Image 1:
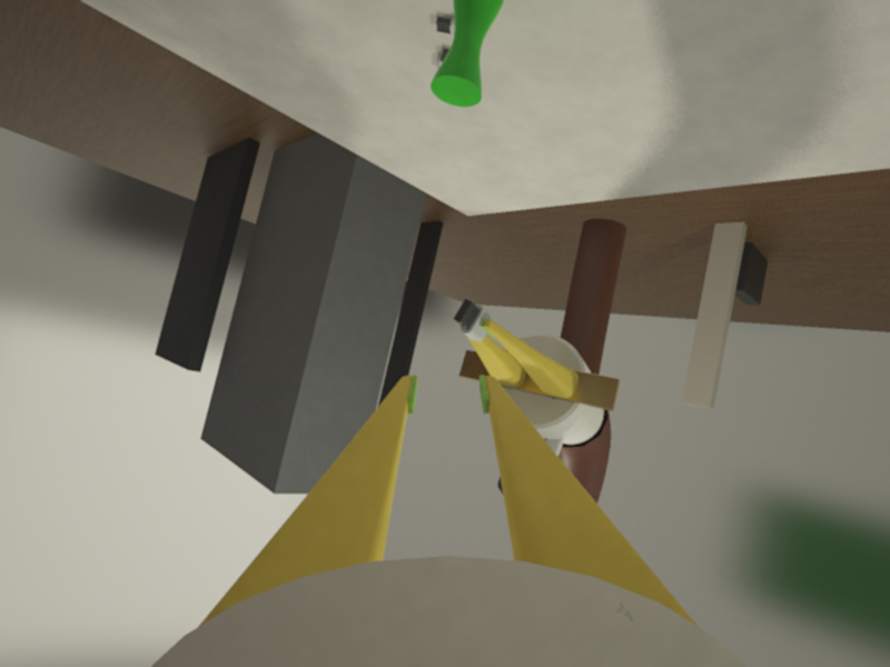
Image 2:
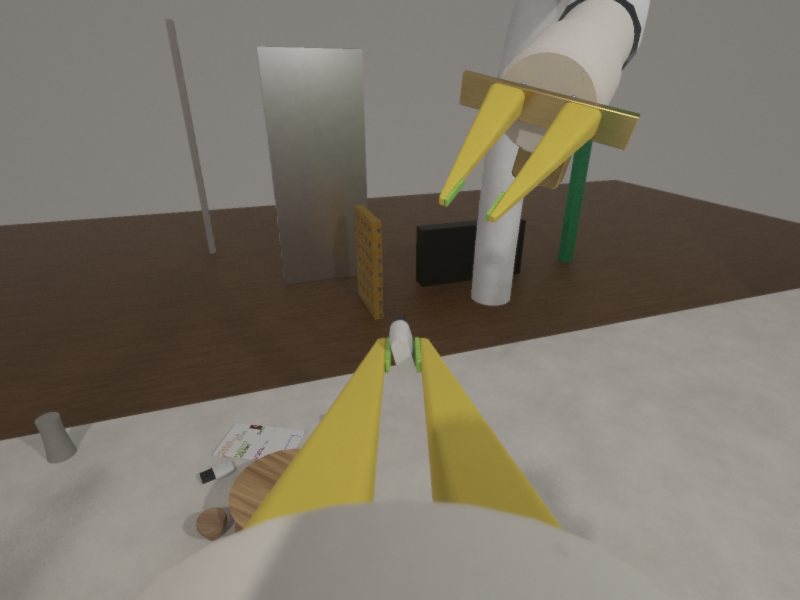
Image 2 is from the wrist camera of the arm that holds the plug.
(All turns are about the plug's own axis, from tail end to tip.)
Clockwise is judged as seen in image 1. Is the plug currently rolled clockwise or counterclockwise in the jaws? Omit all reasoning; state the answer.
clockwise
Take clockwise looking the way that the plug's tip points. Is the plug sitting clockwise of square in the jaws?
no
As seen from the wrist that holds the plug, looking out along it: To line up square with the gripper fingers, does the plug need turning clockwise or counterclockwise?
clockwise
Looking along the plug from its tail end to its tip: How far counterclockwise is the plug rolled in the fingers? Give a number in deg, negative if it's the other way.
16.2
